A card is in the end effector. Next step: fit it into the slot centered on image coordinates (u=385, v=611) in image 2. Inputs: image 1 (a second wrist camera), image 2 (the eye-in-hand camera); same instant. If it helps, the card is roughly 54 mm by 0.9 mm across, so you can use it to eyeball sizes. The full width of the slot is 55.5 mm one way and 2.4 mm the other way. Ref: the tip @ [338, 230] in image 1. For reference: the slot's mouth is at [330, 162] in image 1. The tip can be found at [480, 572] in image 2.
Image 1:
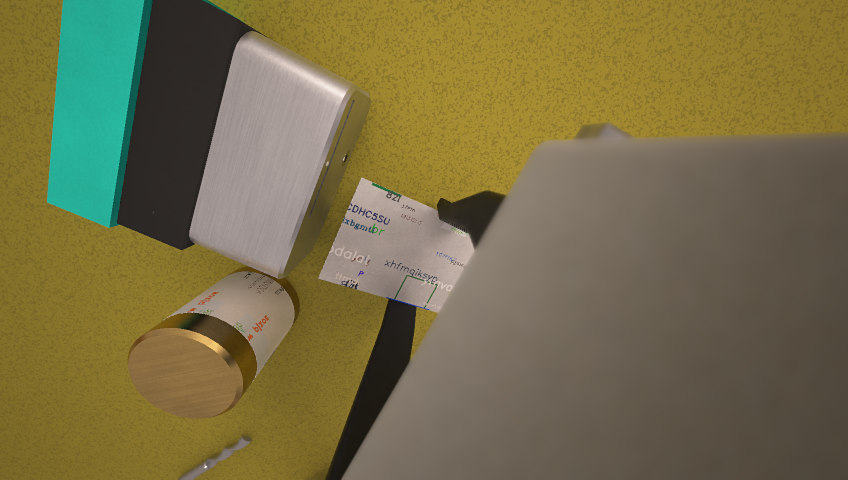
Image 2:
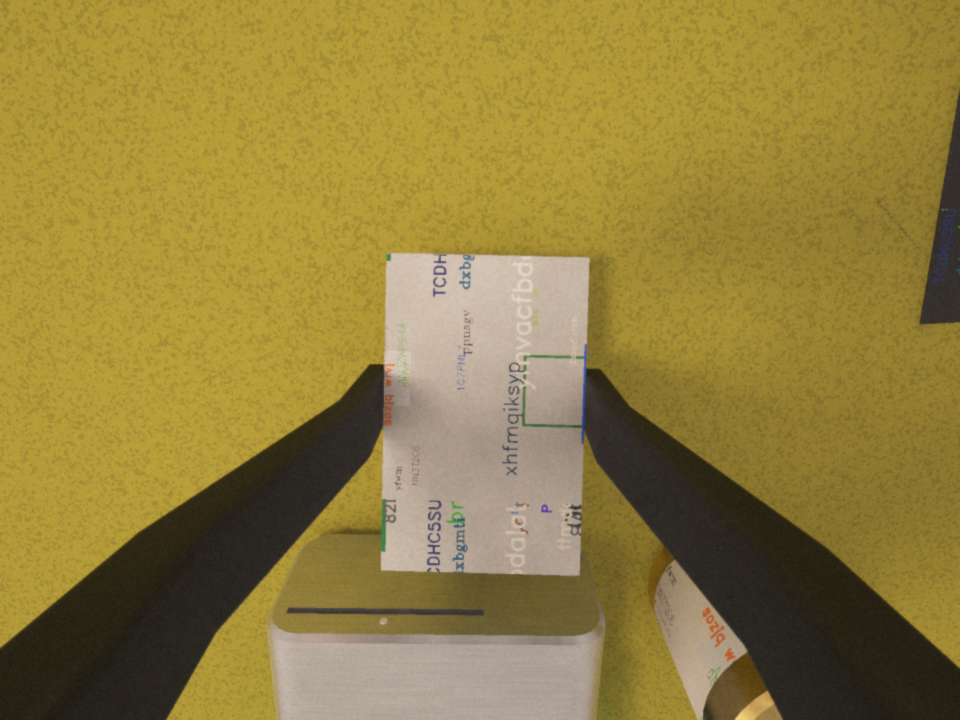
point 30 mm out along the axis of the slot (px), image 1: [392, 193]
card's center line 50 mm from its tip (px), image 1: [431, 263]
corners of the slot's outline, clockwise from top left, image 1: [353, 99], [354, 100], [310, 217], [308, 218]
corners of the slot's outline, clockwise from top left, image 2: [288, 607], [483, 609], [483, 615], [285, 613]
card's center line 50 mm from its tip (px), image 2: [484, 389]
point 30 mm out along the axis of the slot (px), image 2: [382, 518]
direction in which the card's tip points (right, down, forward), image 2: [-0.02, 1.00, 0.04]
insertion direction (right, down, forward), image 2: [-0.02, 0.96, 0.29]
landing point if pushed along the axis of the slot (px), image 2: [479, 617]
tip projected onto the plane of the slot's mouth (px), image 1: [308, 216]
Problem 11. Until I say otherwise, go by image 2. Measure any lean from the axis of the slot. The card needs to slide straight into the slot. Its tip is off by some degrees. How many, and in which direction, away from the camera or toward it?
15 degrees, toward the camera.
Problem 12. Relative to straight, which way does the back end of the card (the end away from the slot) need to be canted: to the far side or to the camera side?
Camera side
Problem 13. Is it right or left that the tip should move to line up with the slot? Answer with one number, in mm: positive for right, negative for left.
-26.2
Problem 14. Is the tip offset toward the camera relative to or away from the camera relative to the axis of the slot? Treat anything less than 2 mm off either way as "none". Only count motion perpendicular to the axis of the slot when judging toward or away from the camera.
toward
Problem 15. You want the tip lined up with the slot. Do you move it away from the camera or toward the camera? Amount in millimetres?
away, 4.1 mm
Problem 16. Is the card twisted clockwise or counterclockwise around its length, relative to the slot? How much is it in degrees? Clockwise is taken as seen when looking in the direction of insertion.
clockwise, 1°
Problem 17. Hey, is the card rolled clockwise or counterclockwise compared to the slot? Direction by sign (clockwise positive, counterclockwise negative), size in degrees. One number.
1
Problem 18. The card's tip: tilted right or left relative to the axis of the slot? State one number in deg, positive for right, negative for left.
-2
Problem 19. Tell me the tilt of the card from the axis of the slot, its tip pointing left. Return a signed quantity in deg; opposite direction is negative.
2
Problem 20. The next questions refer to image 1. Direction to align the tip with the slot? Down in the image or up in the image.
up
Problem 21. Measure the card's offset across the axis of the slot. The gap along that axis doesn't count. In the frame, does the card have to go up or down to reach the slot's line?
It has to go up in the frame.
